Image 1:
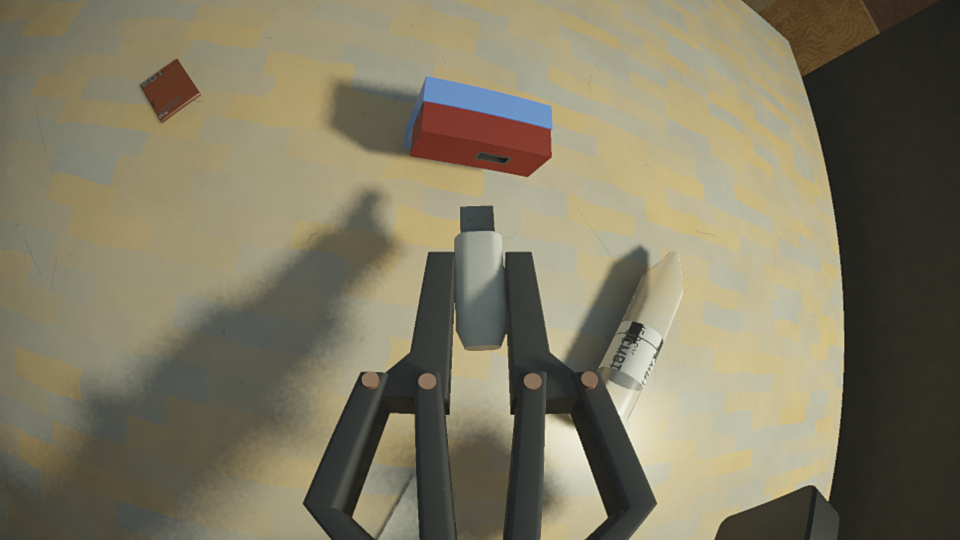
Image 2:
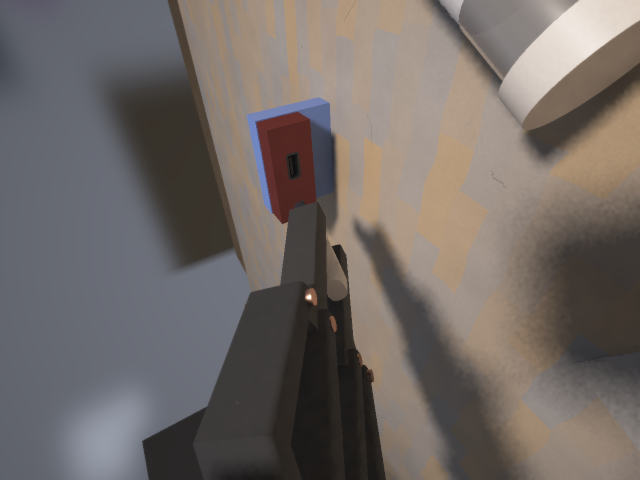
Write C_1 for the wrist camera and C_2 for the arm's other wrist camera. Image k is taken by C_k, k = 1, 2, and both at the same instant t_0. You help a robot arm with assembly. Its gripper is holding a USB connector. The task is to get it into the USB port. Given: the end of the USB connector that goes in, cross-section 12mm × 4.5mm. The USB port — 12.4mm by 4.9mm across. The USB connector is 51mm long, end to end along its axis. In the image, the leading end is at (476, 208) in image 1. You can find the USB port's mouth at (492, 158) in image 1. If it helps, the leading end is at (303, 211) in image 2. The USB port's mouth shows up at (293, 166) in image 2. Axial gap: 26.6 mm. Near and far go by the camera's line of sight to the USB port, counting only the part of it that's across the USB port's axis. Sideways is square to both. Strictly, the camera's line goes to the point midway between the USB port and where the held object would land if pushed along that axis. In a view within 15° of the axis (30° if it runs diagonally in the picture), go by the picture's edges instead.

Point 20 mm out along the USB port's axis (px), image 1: (491, 203)
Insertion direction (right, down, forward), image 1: [0.03, -0.98, 0.20]
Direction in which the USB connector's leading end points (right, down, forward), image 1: [-0.04, -0.91, 0.42]
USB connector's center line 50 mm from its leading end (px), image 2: (335, 288)
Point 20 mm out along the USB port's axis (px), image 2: (312, 182)
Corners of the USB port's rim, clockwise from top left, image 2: (287, 156), (296, 153), (299, 175), (290, 178)
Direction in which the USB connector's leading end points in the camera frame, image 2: [-0.26, -0.61, 0.75]
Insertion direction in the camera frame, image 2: [-0.49, -0.53, 0.69]
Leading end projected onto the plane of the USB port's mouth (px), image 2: (280, 186)
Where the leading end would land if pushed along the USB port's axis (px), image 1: (479, 144)
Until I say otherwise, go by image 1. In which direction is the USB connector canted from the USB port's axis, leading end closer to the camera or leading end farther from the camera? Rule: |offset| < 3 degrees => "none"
Farther
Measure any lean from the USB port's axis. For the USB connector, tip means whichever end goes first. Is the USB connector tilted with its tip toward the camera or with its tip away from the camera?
It's tilted 14° with its tip away from the camera.
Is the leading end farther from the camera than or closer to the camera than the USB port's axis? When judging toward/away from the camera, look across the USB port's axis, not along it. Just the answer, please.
Closer
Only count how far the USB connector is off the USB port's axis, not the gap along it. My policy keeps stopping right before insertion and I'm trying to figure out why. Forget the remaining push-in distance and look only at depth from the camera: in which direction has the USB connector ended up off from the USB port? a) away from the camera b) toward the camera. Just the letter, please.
b
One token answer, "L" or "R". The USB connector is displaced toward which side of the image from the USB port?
L
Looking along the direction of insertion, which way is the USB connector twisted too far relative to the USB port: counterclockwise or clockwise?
counterclockwise
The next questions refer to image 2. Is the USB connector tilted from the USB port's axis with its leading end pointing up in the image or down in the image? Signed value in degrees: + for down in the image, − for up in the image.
-12
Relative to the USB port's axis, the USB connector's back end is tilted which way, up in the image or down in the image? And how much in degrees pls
Down, 12 degrees
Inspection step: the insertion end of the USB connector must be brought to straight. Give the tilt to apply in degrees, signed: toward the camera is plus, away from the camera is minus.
8°
